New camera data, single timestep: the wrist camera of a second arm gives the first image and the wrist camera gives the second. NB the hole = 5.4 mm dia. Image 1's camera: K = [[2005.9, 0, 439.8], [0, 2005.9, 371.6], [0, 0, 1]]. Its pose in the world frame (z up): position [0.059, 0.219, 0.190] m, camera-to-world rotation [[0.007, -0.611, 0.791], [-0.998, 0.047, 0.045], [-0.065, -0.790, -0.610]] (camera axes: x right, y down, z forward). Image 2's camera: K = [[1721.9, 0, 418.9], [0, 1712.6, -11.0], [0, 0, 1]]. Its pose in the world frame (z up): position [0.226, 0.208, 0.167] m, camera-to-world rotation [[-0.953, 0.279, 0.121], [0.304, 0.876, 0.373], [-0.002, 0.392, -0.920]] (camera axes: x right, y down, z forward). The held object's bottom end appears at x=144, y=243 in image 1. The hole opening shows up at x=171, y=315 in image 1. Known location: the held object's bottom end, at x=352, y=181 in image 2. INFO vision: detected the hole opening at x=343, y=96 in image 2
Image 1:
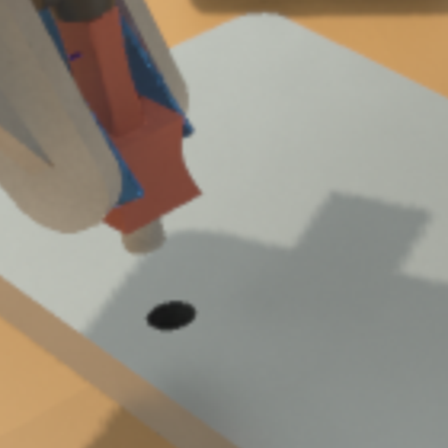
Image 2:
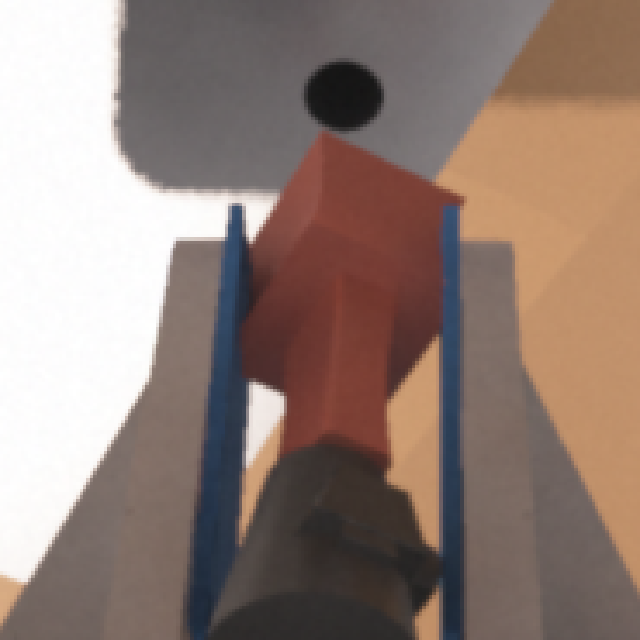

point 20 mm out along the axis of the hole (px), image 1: x=145, y=170
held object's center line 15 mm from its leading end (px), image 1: x=115, y=128
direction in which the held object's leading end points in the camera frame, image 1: [0.13, 0.80, 0.58]
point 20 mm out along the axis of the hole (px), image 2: x=330, y=238
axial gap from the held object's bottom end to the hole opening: 10.8 mm
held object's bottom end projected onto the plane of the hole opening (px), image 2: x=358, y=109
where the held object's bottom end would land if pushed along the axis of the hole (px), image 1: x=159, y=319
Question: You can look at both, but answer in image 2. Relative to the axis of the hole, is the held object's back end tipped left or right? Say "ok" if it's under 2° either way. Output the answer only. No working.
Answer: ok
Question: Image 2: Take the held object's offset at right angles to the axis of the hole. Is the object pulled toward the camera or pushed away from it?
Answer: pushed
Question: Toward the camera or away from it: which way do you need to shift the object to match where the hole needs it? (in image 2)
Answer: Toward
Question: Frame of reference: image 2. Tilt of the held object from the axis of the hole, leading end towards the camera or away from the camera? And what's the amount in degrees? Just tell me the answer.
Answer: 4° towards
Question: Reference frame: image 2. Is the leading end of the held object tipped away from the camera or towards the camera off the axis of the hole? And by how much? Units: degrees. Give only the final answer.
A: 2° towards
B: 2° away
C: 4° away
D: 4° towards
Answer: D
